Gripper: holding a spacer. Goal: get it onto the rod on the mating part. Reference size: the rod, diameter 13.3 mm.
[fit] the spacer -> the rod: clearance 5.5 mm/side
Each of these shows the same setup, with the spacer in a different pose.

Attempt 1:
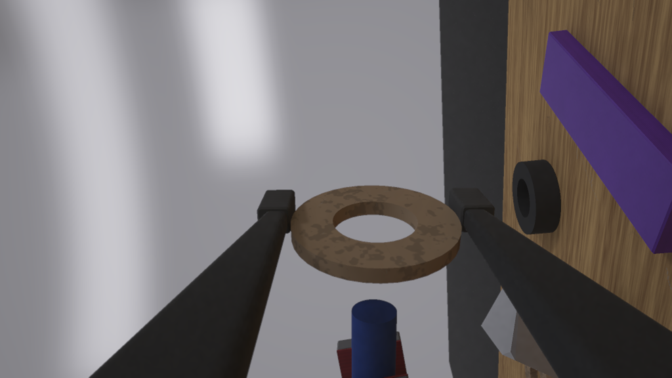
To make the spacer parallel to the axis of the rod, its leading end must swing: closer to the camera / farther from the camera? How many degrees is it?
closer, 7°
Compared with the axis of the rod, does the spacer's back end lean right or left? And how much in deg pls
right, 1°

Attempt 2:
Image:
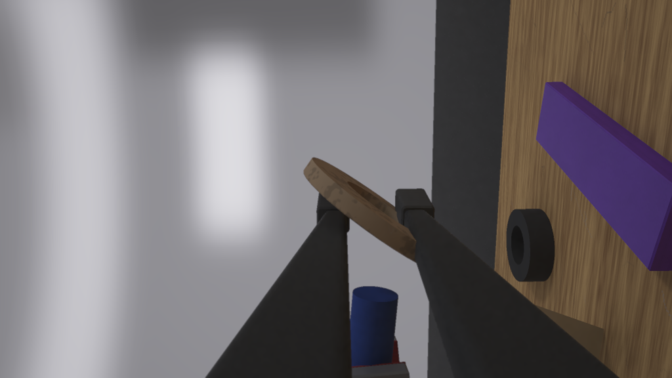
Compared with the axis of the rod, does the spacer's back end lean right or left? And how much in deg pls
right, 30°

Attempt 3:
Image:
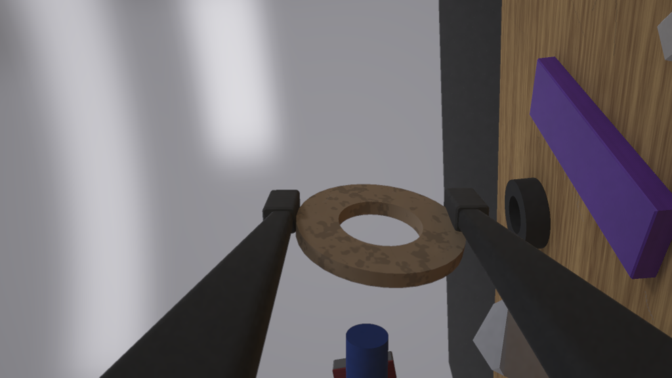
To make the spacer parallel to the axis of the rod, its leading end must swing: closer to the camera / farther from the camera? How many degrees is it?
closer, 9°
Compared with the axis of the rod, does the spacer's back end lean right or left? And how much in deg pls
right, 6°

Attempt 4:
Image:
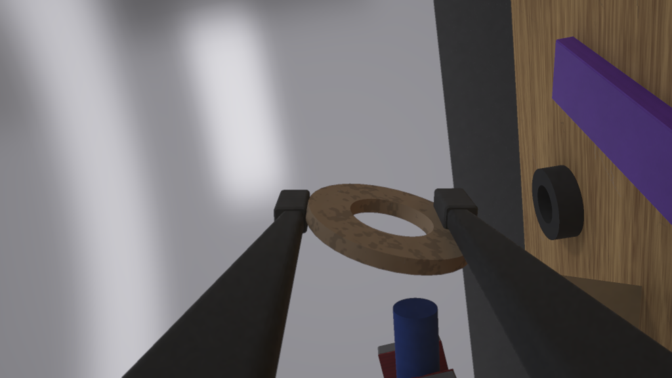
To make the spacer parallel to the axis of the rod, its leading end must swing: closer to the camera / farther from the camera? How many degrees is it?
closer, 6°
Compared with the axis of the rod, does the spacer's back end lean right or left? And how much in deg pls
right, 16°

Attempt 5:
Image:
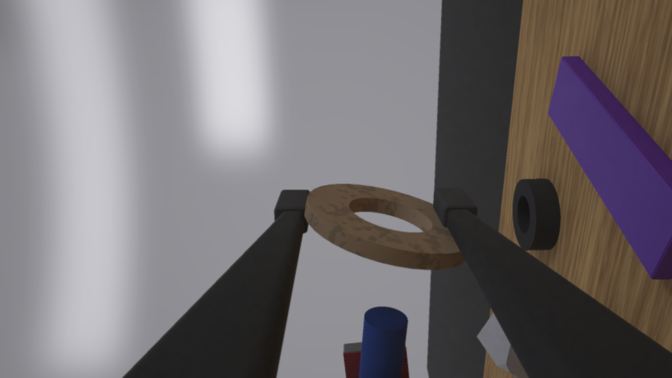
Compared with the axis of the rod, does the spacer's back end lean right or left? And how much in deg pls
right, 9°

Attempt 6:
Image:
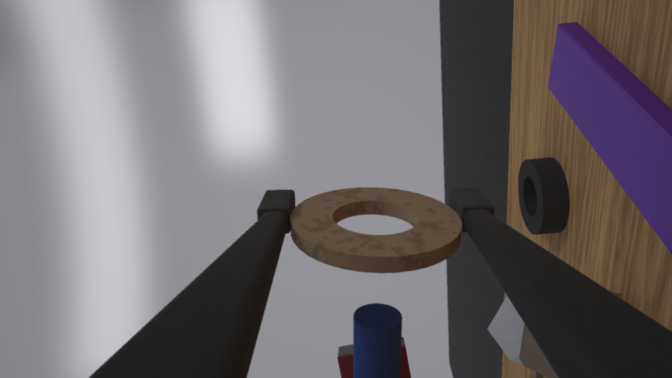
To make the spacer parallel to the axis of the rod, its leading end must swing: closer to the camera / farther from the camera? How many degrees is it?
closer, 3°
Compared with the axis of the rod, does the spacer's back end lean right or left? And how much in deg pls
right, 1°

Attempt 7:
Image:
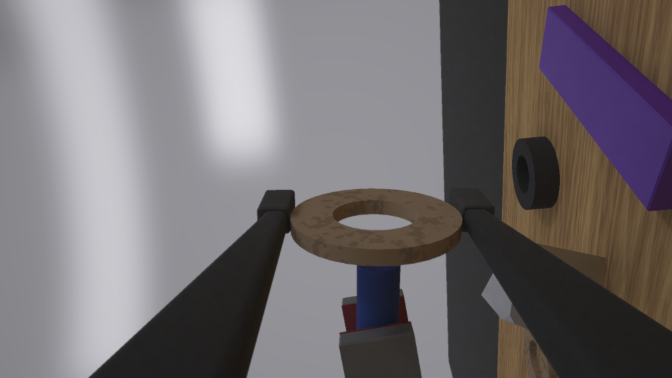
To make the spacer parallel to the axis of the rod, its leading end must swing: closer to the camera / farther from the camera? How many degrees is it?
0°
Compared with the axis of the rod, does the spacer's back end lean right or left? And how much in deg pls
0°
